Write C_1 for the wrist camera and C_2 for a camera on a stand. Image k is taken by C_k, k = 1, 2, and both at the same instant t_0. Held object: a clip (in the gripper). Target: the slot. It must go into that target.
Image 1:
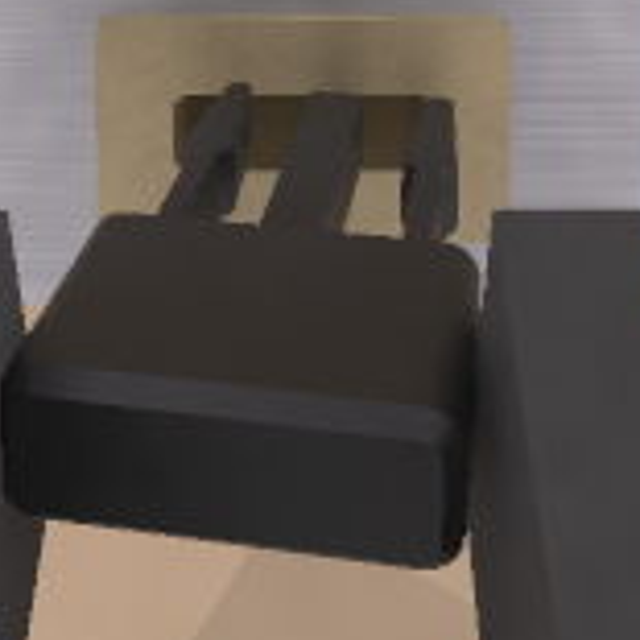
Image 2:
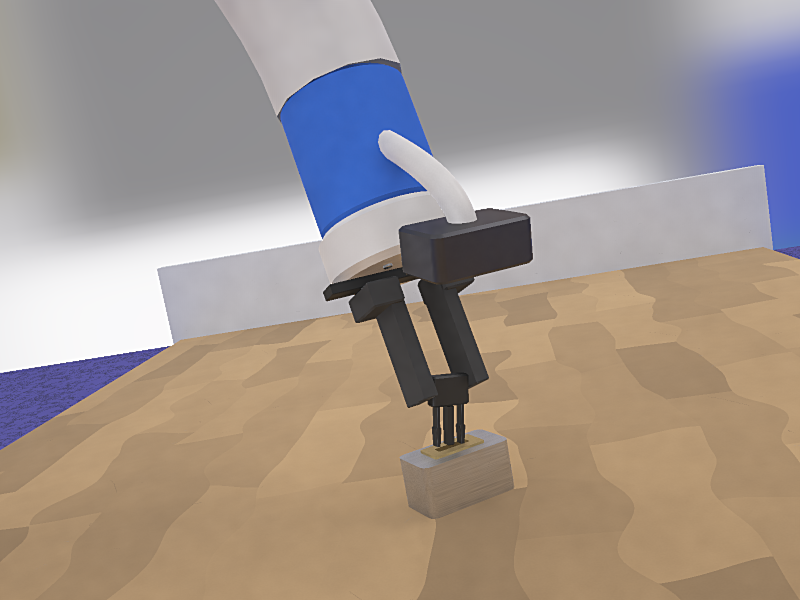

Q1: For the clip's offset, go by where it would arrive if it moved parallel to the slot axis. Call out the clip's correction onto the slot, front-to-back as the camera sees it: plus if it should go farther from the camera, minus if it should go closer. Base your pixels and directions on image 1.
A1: +1.4 mm

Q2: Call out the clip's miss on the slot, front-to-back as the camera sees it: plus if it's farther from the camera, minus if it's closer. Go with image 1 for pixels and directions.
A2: -1.4 mm

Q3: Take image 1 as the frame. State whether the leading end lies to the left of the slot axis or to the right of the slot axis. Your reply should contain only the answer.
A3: right

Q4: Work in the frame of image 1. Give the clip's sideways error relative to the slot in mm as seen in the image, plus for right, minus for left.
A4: +2.7 mm

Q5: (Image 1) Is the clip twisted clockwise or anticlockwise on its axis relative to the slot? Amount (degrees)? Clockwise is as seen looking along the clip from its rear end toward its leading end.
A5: 0 degrees
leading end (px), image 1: [338, 123]
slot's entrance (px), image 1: [303, 133]
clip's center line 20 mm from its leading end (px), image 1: [289, 269]
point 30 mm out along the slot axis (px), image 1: [305, 386]
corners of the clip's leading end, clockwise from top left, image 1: [227, 81], [453, 98], [452, 166], [227, 148]
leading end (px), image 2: [448, 444]
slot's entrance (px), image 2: [452, 445]
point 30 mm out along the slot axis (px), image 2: [442, 392]
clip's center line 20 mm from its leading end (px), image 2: [448, 407]
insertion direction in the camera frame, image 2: [0.17, 0.97, 0.15]
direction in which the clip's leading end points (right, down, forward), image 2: [0.02, 1.00, 0.08]
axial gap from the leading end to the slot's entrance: 1.6 mm
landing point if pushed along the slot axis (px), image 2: [449, 447]
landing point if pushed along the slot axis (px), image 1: [338, 114]
